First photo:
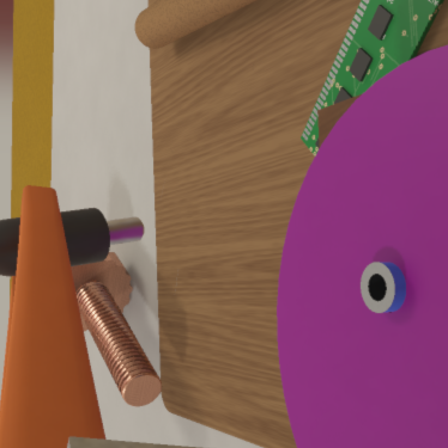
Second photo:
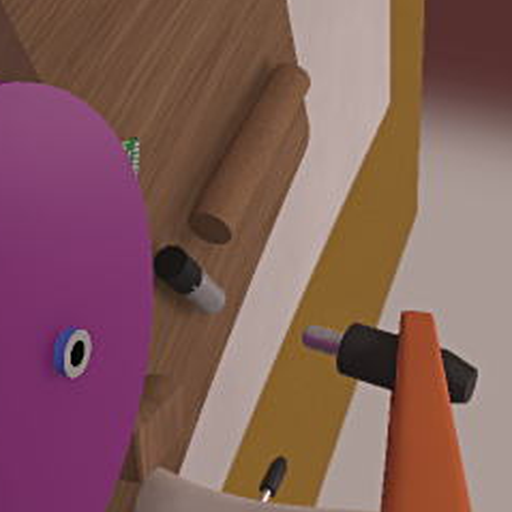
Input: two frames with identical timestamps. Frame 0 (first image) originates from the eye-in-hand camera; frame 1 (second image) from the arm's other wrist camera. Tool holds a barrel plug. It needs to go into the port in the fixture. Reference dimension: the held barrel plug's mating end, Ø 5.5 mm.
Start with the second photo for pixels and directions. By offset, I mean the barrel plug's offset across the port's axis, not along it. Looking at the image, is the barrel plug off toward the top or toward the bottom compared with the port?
It's off toward the top of the image.

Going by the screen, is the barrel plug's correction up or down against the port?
The correction is down on the screen.

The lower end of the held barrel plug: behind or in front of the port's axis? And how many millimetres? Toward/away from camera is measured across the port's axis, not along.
Behind, 21.7 mm

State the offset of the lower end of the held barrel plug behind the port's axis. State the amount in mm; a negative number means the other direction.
21.7

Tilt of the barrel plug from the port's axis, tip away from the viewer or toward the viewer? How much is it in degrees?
Away, 10.2°

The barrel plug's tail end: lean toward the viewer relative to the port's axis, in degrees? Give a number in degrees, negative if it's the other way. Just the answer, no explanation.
10.2

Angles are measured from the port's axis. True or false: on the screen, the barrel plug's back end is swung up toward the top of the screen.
False

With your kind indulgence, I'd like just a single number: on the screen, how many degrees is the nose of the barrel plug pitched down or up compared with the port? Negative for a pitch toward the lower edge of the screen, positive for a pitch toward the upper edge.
+5.1°
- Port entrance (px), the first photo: [377, 287]
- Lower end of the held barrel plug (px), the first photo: [139, 228]
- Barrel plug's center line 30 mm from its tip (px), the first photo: [16, 246]
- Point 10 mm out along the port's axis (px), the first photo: [335, 288]
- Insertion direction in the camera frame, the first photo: [0.97, -0.01, 0.26]
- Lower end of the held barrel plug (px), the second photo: [306, 335]
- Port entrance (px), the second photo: [77, 353]
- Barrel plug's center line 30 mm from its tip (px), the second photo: [429, 373]
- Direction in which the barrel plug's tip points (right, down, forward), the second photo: [-0.92, -0.28, 0.29]
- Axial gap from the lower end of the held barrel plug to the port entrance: 43.8 mm
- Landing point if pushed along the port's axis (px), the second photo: [137, 298]
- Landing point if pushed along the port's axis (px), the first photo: [311, 227]
